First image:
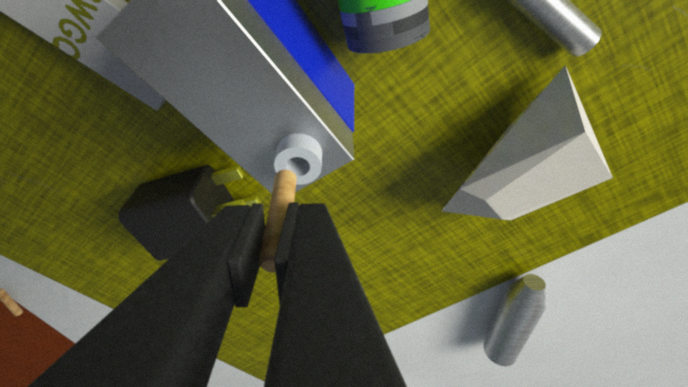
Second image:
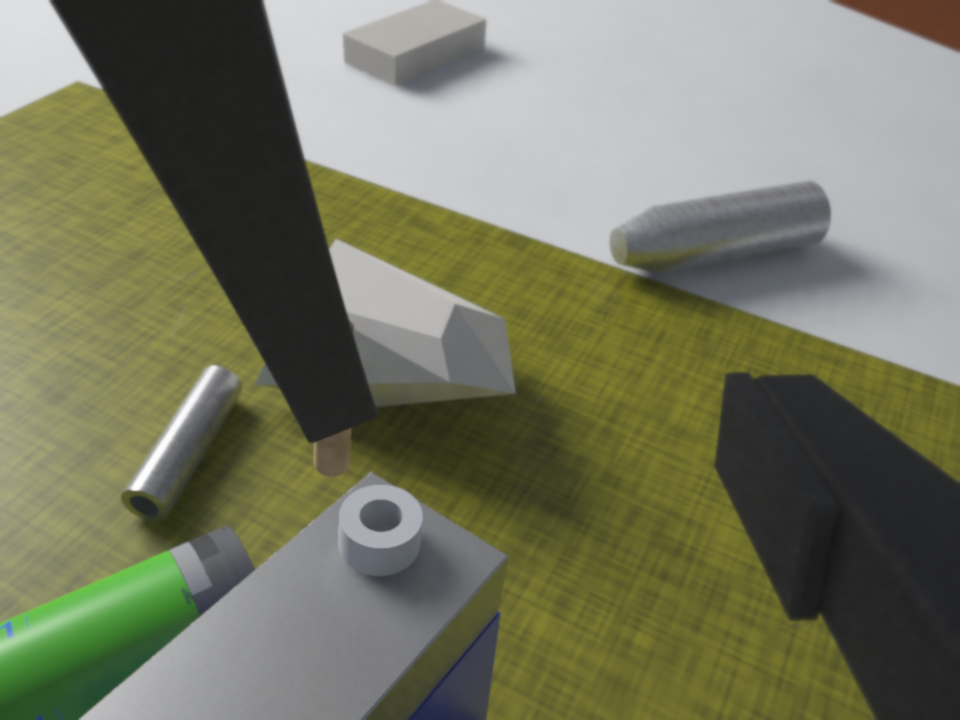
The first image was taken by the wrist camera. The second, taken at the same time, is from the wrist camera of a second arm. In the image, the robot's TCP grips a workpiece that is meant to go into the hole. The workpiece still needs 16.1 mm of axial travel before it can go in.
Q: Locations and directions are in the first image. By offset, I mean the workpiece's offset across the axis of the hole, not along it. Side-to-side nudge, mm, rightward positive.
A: 3.0 mm

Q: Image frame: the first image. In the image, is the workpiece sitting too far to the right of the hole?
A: No
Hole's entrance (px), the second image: (381,515)

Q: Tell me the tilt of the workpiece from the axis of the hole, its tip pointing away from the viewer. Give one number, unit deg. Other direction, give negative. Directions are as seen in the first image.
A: -0.4
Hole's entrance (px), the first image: (297,166)

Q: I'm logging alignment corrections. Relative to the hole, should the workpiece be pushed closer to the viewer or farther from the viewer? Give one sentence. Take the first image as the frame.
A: It should be pushed farther from the viewer.

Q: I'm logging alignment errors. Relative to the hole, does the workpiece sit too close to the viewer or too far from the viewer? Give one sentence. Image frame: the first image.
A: It sits too close to the viewer.

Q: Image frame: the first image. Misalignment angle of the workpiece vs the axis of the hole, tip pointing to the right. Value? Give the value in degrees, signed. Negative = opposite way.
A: 0.3
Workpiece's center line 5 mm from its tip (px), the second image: (332,445)
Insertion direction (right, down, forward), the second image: [-0.11, 0.78, 0.62]
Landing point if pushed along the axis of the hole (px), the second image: (331,531)
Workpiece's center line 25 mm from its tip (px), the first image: (274,249)
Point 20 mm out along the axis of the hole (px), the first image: (292,210)
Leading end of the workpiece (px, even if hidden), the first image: (286,176)
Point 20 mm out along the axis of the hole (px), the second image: (385,435)
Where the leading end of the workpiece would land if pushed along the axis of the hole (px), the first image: (291,142)
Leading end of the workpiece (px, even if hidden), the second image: (331,466)

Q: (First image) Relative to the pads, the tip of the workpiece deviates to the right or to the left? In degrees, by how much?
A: Right, 0.6°
